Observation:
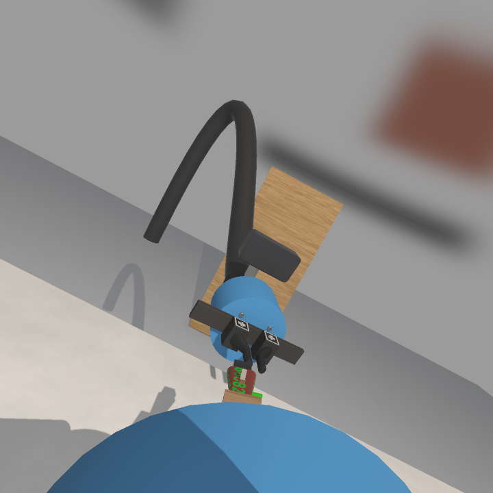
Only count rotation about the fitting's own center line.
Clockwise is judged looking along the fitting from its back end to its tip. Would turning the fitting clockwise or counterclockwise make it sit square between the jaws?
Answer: Counterclockwise
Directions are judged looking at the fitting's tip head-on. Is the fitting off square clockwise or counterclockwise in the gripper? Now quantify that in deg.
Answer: 13 deg counterclockwise
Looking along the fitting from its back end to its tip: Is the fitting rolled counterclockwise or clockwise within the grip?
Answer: Clockwise
